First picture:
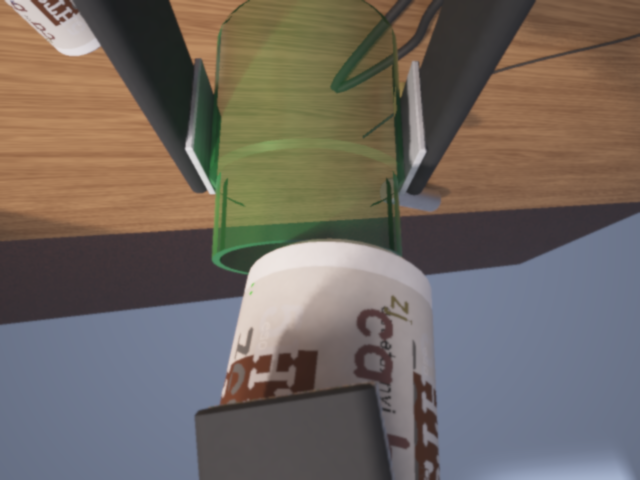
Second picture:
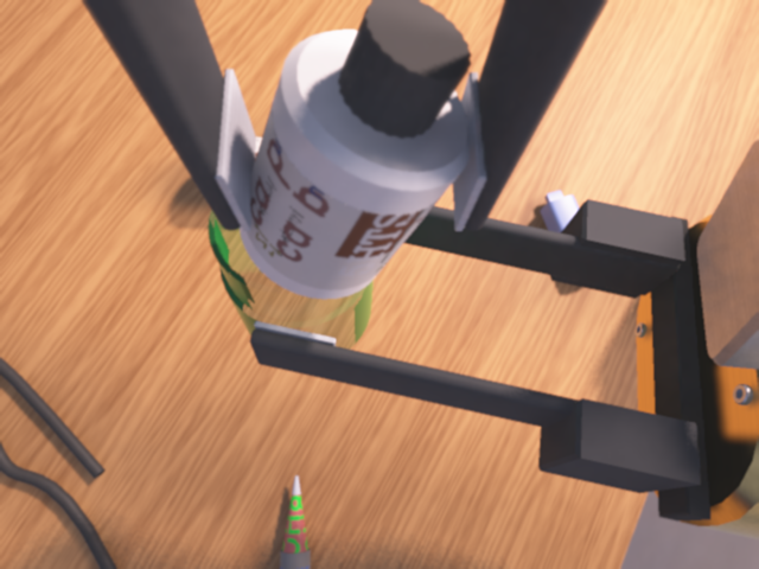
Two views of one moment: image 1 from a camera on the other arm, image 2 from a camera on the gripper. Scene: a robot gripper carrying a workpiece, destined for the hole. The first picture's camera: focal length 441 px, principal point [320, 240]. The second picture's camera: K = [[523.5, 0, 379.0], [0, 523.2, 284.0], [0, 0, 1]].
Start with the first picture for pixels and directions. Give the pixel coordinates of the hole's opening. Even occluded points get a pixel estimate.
[307, 263]

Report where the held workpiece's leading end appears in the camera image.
[339, 283]

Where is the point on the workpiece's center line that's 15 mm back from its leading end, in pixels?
[332, 360]

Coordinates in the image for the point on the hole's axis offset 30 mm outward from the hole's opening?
[307, 415]

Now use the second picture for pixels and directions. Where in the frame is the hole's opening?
[289, 221]

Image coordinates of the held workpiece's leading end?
[313, 235]

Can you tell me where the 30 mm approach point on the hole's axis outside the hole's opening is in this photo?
[270, 136]

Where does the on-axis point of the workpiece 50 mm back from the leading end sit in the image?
[405, 63]

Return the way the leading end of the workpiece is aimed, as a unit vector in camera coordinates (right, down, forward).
[-0.38, 0.45, 0.81]

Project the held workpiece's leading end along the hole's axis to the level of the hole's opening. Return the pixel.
[315, 248]

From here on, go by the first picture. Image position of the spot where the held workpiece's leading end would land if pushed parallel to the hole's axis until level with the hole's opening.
[338, 254]

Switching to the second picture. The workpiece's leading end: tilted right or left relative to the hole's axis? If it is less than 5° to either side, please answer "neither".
Left

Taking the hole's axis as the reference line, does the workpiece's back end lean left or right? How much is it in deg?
Right, 21°

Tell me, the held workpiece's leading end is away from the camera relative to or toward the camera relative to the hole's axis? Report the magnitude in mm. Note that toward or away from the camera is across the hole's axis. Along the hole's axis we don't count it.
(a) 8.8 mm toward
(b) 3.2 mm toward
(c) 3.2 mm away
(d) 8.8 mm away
a

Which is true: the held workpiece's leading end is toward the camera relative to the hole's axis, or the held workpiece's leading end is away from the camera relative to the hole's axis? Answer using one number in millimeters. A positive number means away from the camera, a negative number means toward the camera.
-8.8

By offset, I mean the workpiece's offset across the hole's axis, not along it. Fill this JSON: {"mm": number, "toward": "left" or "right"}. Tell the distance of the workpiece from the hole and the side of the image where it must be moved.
{"mm": 4.8, "toward": "left"}

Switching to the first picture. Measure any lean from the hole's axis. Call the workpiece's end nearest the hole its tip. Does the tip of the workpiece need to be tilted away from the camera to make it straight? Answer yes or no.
no
